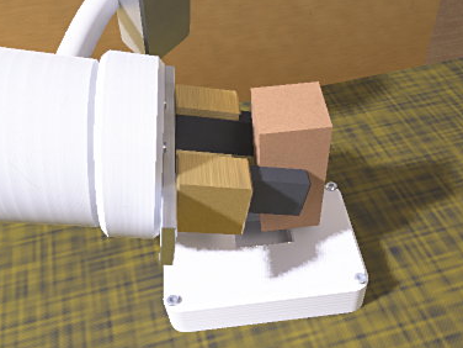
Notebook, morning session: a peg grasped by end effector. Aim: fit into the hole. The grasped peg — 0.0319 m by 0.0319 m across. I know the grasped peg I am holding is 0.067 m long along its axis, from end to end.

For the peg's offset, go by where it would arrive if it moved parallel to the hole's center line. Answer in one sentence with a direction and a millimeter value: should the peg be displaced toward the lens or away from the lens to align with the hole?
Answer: It should be displaced 2.5 mm toward the lens.
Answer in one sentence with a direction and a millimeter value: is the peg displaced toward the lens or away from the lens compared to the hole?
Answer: It is displaced 2.5 mm away from the lens.
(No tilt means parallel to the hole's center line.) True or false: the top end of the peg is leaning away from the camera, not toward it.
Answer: False
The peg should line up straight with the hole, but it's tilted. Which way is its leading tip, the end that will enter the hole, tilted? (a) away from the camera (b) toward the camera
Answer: a
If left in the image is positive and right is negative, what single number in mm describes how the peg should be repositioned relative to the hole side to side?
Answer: +14.8 mm
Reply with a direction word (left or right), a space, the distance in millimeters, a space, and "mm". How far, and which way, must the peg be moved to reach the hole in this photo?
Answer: left 14.8 mm
